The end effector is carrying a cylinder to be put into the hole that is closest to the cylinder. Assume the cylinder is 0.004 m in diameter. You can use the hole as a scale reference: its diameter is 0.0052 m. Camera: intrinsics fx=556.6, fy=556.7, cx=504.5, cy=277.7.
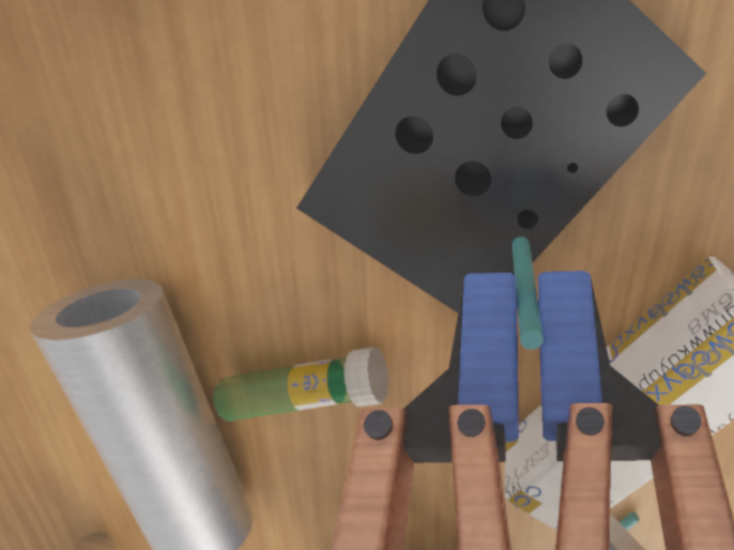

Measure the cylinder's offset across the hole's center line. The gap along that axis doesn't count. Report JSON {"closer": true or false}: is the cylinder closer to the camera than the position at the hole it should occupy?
{"closer": false}
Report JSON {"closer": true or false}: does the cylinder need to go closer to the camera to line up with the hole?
{"closer": true}
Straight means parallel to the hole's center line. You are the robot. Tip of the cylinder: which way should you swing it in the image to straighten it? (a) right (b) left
a
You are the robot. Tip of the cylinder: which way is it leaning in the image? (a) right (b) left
b
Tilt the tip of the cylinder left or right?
Right
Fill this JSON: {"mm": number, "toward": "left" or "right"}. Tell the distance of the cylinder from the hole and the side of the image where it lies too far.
{"mm": 1.7, "toward": "left"}
